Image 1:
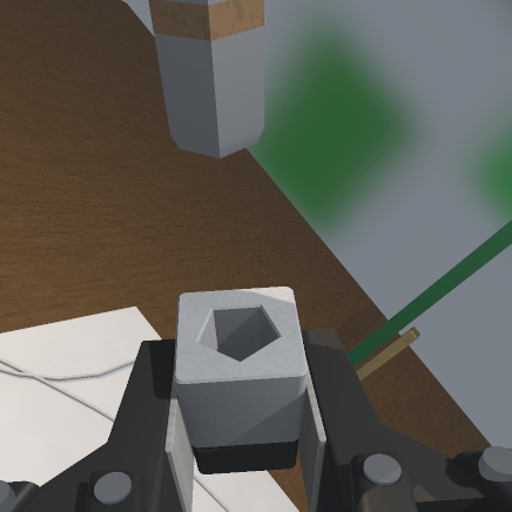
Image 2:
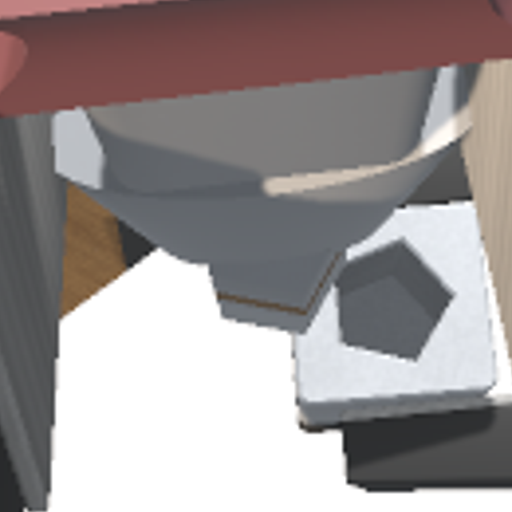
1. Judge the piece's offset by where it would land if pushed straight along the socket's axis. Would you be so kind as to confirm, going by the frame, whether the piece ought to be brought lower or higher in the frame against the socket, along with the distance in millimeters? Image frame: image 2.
Higher, 2 mm
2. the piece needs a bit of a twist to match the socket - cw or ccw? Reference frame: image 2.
cw
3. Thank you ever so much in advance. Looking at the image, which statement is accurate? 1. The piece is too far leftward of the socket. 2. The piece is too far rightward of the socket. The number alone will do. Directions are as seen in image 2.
1
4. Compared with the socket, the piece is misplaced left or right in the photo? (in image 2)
Left
